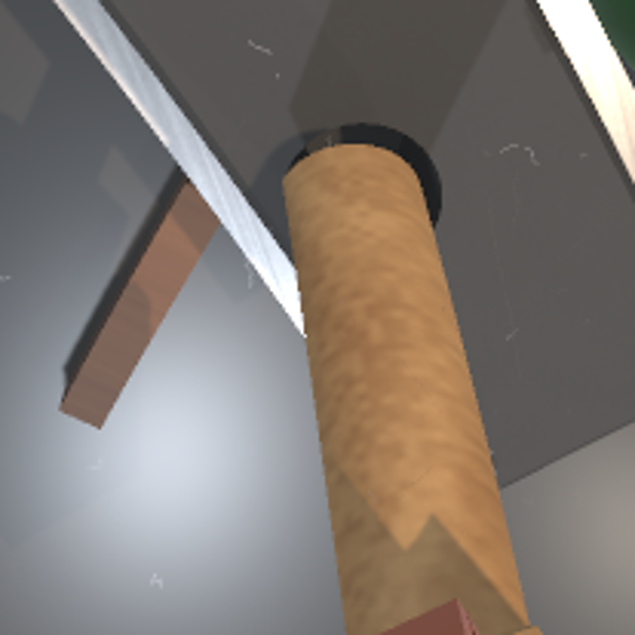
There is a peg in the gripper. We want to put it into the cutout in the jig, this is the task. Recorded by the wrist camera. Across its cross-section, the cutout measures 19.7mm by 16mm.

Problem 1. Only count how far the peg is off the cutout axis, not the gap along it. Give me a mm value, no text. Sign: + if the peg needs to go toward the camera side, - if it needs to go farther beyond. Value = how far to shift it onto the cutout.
-2.4
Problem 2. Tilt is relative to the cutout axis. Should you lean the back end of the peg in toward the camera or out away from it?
toward
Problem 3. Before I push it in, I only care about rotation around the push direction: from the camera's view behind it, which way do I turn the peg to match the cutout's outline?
Counterclockwise
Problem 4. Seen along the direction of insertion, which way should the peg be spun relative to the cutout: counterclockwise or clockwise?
It should be spun counterclockwise.
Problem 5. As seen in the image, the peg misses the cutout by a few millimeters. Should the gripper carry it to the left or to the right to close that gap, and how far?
To the right, 1.6 mm
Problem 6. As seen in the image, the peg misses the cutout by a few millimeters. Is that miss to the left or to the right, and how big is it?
To the left, 1.6 mm
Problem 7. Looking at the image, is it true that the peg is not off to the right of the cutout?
Yes
